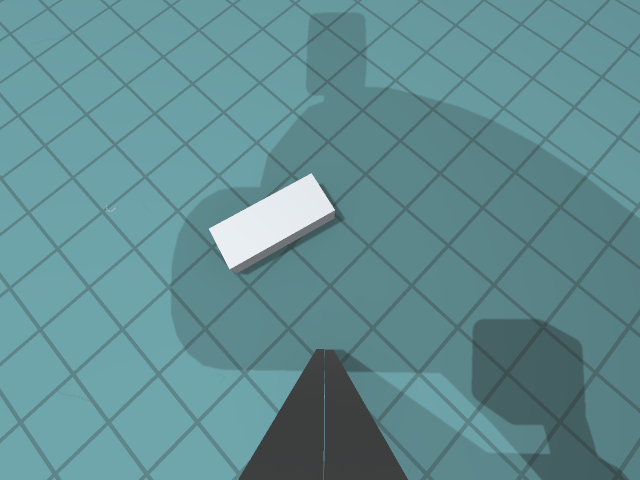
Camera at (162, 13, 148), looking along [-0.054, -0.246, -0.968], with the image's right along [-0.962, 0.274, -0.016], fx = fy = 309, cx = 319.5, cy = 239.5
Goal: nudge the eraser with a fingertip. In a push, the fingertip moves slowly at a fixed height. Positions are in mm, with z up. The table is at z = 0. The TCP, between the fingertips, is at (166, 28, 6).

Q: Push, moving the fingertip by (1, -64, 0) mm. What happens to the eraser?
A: It slides, and turns counterclockwise by about 20° (seen from above).
